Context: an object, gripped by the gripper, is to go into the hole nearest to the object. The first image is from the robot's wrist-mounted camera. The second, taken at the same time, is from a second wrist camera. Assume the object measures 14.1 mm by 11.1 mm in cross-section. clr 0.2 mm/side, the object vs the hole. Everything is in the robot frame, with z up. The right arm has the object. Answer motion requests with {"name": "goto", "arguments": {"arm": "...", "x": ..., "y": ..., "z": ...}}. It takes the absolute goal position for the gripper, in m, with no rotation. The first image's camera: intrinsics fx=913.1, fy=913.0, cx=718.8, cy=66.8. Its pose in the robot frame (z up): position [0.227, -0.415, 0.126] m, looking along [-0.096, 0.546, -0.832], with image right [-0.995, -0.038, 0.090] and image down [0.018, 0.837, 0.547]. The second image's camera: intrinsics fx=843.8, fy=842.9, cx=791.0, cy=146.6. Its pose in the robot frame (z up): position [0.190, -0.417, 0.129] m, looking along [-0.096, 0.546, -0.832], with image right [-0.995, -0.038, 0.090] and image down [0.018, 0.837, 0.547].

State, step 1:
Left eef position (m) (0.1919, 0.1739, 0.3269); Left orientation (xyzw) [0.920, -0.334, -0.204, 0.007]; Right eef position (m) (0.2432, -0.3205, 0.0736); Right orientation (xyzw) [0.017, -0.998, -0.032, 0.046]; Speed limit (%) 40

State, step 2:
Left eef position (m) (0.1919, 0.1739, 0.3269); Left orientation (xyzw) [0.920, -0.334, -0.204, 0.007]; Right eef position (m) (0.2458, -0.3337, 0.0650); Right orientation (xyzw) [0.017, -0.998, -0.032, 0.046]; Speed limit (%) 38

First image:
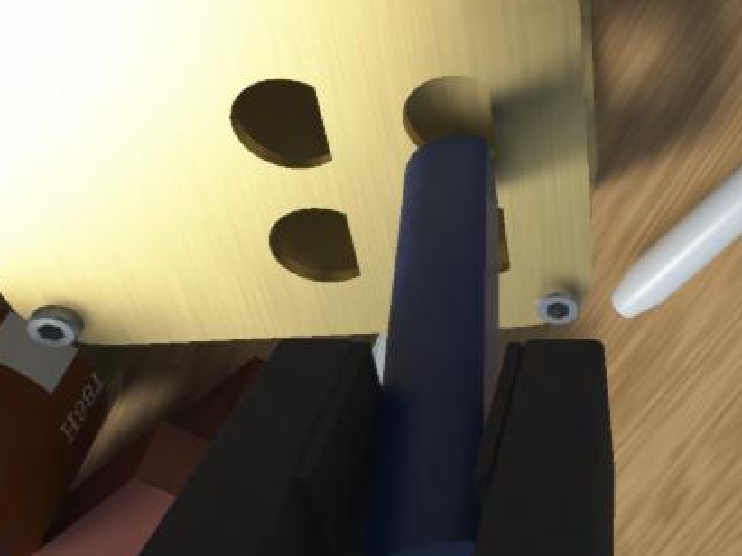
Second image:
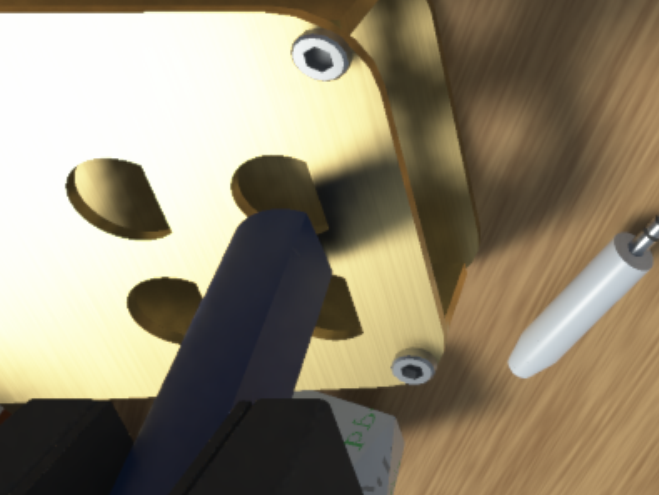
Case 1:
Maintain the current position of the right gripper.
{"name": "goto", "arguments": {"arm": "right", "x": 0.2458, "y": -0.3337, "z": 0.0650}}
